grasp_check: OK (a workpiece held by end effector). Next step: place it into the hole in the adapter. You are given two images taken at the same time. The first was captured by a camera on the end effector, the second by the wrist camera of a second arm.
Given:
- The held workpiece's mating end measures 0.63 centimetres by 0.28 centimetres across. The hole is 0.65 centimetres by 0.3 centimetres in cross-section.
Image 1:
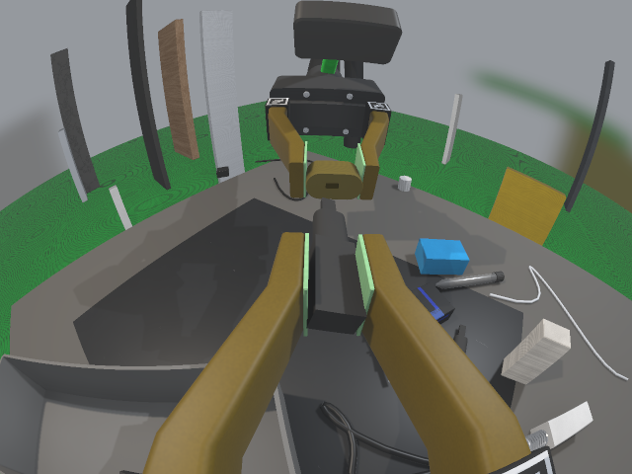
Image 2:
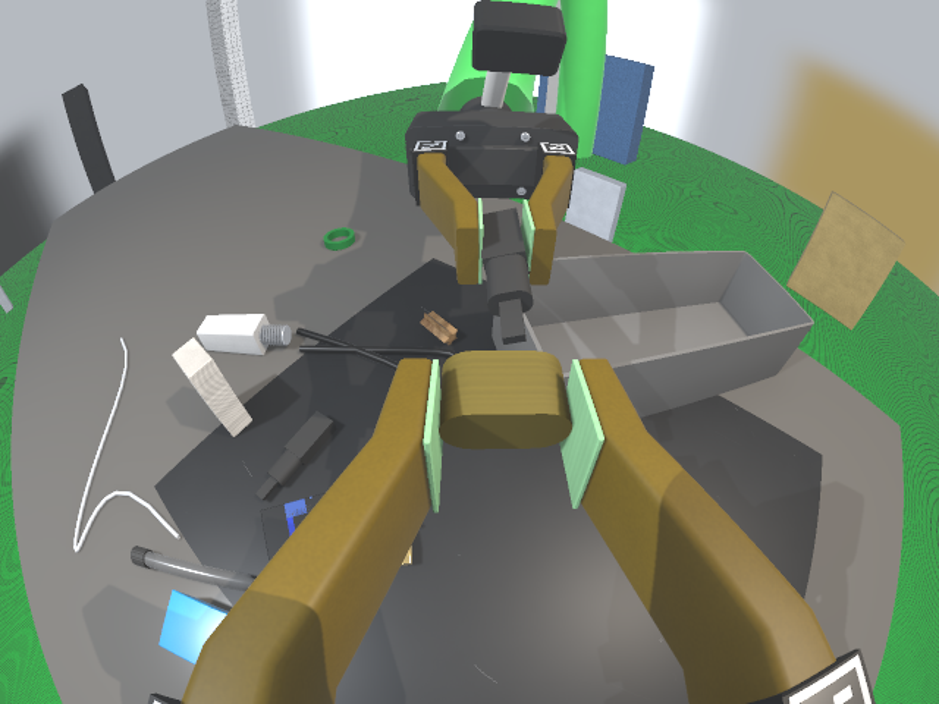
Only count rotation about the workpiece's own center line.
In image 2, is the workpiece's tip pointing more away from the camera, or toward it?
toward
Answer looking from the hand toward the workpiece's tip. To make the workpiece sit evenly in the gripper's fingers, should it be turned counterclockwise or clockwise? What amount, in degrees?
counterclockwise, 14°
